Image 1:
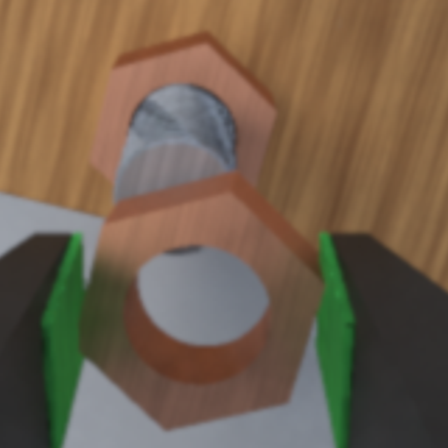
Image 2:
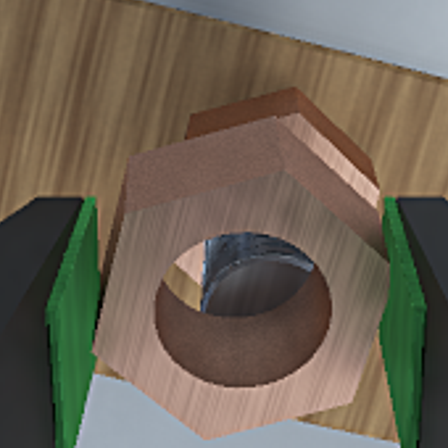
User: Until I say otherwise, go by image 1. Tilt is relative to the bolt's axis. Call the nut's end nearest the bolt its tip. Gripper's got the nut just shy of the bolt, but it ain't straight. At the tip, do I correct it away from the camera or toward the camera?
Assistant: Toward
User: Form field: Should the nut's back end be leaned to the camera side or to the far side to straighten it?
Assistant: The back end should be leaned 5° to the far side.
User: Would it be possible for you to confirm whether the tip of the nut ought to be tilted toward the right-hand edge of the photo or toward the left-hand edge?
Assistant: It ought to be tilted toward the left-hand edge.
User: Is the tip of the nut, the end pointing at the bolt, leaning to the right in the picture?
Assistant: Yes
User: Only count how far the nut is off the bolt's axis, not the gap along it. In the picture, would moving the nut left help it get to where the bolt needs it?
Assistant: Yes
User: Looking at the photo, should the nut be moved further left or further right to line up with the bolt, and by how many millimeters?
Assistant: Further left, 4.3 mm
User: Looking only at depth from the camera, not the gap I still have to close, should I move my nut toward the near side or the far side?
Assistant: Toward the near side.
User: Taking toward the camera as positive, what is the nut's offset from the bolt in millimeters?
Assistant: -9.7 mm
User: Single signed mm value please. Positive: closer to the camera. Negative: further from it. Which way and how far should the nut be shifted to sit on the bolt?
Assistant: 9.7
